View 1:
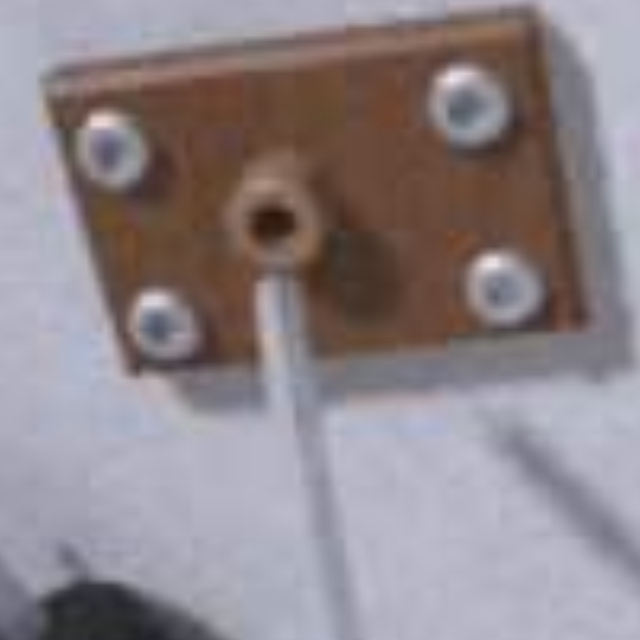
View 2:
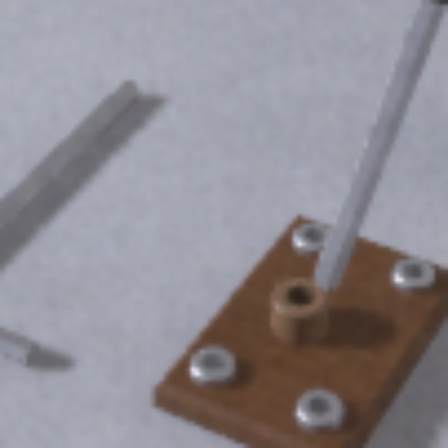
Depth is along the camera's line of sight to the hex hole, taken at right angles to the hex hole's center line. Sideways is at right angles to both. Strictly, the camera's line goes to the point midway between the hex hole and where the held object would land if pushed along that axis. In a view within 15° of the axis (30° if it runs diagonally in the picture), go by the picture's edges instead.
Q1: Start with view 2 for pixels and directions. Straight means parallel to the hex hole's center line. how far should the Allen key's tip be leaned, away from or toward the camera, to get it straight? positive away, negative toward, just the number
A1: +8°
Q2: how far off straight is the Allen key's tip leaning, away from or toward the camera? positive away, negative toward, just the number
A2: -8°
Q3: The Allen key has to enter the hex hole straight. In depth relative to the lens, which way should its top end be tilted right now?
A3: Toward the lens
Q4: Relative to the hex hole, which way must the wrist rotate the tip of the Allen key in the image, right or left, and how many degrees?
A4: Right, 16 degrees
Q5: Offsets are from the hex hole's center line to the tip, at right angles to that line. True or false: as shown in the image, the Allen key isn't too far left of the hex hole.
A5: True
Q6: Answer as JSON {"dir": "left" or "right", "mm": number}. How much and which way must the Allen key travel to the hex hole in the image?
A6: {"dir": "left", "mm": 3.1}
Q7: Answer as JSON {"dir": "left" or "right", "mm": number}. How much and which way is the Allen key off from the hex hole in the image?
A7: {"dir": "right", "mm": 3.1}
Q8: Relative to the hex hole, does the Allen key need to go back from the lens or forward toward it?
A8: Back from the lens, 1.4 mm.
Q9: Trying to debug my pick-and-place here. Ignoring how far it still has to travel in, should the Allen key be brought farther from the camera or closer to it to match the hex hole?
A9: Farther
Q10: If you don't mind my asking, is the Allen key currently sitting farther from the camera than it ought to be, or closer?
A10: closer
